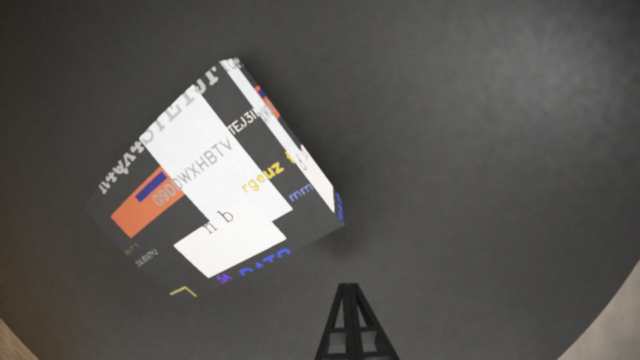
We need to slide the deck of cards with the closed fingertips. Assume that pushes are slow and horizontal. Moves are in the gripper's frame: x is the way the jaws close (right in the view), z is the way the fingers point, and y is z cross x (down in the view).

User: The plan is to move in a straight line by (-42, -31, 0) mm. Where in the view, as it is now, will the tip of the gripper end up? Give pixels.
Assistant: (231, 227)

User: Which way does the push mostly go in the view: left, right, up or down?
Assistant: left

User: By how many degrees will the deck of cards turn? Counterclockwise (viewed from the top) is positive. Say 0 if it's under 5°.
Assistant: 0

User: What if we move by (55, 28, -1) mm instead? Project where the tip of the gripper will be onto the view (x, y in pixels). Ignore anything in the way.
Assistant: (452, 314)

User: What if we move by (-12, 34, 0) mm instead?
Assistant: (320, 330)
